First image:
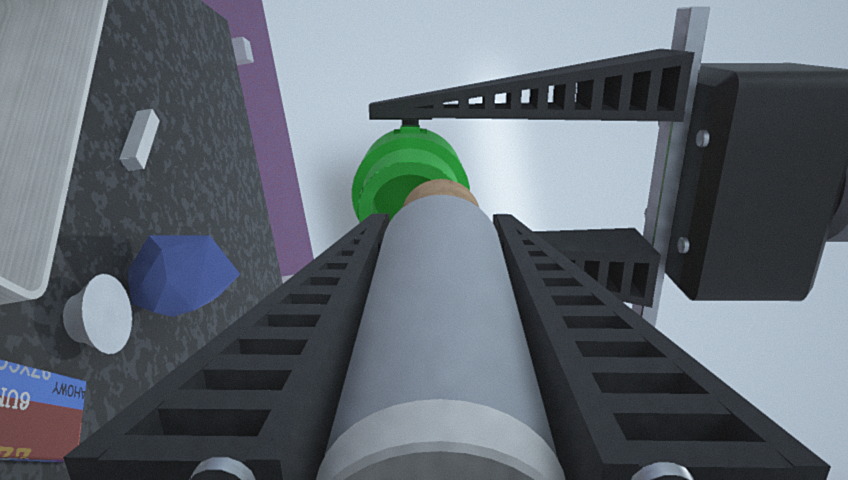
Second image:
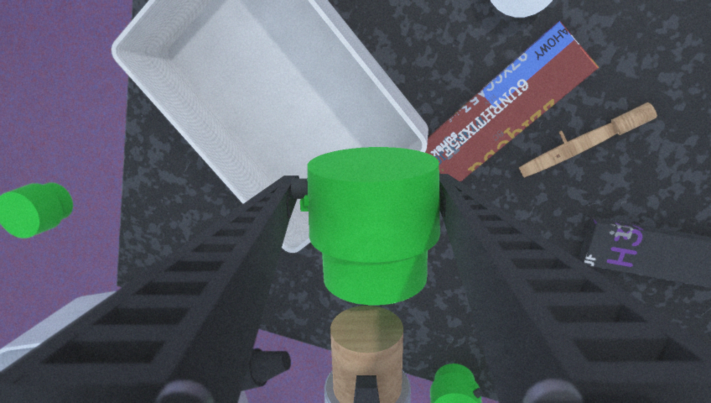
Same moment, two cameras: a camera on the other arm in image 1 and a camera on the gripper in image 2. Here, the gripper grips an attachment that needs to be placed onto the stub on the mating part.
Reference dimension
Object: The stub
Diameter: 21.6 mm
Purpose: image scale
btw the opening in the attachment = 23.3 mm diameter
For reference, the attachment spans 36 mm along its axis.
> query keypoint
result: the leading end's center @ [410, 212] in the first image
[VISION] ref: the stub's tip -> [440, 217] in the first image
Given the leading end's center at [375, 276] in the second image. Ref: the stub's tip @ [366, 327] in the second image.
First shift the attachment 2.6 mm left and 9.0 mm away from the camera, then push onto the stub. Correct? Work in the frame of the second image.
No. That move goes the wrong way. Tilt the attachment's back end 2° towards the camera, pivoting on its leading end. Move the attachment 2.6 mm left and 9.0 mm towards the camera. Then slide it straight on.
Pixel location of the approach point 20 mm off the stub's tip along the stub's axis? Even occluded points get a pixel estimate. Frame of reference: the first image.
[441, 195]
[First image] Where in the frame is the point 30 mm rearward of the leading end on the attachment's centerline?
[411, 182]
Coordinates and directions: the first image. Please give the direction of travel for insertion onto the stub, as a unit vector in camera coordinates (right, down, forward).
[-0.02, 0.37, -0.93]
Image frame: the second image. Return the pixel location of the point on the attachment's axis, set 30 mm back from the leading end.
[373, 183]
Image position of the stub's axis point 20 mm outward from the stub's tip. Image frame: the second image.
[366, 268]
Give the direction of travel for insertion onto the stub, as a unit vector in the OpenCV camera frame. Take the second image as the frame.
[0.01, 0.93, 0.38]
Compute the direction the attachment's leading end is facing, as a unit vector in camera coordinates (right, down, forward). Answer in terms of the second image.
[0.03, 0.94, 0.33]
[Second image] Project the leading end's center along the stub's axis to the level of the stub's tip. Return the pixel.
[375, 308]
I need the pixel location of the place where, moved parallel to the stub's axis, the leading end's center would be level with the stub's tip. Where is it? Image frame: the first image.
[408, 226]
